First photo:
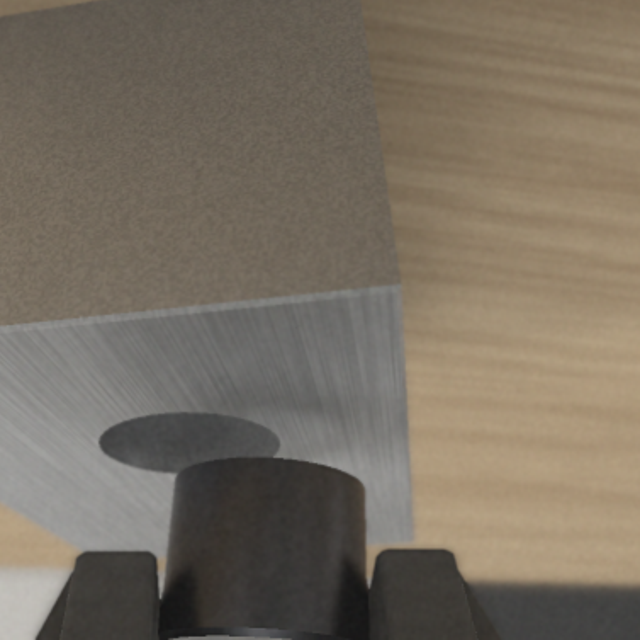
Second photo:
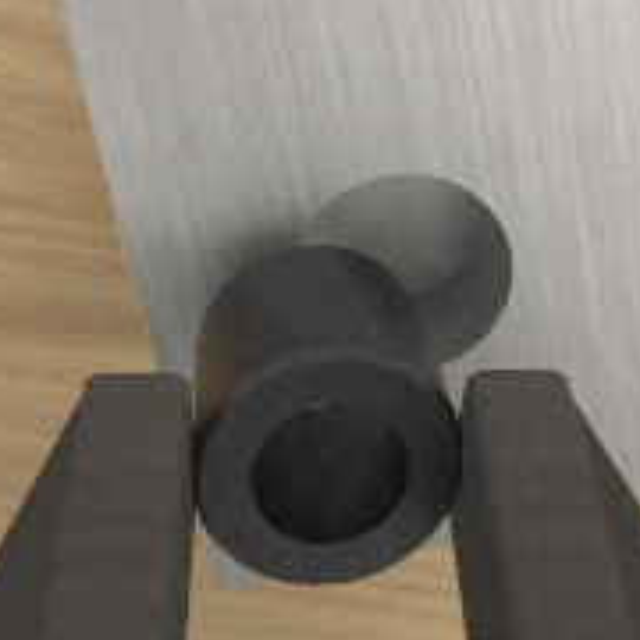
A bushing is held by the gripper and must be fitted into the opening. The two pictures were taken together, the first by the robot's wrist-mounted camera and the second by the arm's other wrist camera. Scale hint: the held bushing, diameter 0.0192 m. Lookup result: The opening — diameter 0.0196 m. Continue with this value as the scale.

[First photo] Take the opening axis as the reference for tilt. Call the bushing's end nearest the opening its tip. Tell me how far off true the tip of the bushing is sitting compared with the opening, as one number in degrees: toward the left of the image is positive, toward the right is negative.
-4°

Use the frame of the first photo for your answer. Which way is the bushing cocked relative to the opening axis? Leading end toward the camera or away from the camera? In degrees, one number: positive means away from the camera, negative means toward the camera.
0

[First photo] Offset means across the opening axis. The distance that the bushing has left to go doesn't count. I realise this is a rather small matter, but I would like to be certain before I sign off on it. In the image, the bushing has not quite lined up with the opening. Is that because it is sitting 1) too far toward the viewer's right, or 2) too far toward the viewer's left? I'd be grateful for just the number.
1

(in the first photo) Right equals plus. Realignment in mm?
-8.3 mm

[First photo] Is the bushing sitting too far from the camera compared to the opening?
No

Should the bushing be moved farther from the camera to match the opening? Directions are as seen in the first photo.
Yes
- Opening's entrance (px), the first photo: [190, 446]
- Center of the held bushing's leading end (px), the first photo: [269, 488]
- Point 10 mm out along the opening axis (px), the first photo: [186, 544]
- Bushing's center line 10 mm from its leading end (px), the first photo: [264, 597]
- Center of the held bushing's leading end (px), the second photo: [310, 350]
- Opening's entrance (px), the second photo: [403, 275]
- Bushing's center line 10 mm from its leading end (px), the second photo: [324, 432]
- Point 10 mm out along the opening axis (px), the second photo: [419, 344]
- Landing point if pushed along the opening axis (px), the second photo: [309, 312]
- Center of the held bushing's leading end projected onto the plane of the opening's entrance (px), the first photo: [268, 434]

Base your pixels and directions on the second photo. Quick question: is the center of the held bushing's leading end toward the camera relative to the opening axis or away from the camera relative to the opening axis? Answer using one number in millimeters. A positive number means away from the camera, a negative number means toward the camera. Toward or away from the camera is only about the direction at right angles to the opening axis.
2.3

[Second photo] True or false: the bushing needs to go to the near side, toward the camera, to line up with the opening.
True

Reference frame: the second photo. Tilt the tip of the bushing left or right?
Right

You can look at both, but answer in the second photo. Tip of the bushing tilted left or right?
Left
